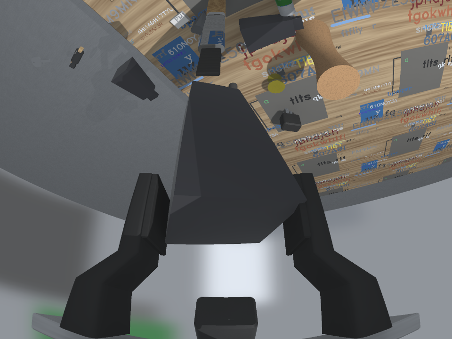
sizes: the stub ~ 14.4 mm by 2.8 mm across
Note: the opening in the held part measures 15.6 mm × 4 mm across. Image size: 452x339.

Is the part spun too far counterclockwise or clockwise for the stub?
Clockwise
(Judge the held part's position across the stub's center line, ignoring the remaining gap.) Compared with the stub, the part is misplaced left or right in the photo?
Right
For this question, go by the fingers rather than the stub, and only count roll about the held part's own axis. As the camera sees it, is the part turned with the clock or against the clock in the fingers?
with
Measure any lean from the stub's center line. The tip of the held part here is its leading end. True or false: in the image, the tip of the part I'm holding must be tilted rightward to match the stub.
True
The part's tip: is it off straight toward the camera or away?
Away, by 3°.
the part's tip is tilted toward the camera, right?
no
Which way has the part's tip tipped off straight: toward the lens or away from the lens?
Away from the lens, by 3°.
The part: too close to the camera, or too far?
Too far
